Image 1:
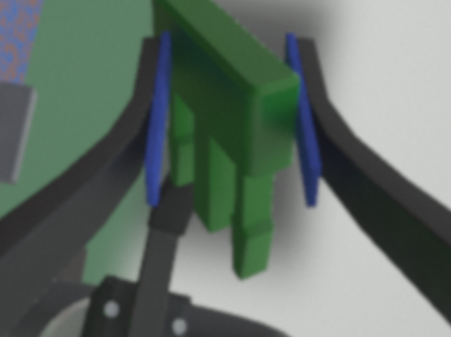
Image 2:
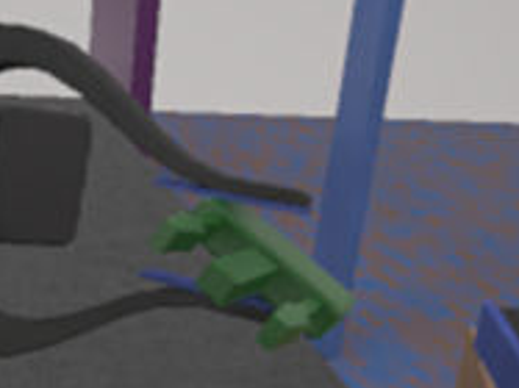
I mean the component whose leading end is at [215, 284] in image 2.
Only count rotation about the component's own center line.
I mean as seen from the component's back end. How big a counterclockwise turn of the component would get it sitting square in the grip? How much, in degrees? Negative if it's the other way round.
-28.1
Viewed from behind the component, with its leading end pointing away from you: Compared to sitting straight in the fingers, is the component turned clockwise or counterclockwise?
Counterclockwise
